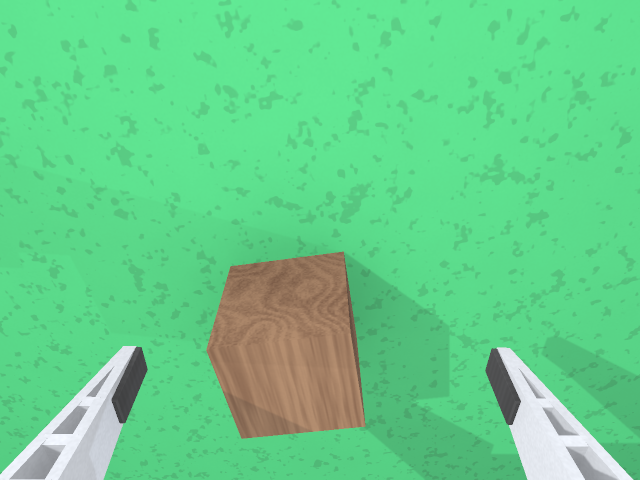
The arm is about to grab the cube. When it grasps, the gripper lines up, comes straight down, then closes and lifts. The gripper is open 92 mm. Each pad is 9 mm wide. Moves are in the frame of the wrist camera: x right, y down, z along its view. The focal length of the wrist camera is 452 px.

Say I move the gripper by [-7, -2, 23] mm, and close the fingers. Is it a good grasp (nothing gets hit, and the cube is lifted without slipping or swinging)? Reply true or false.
true
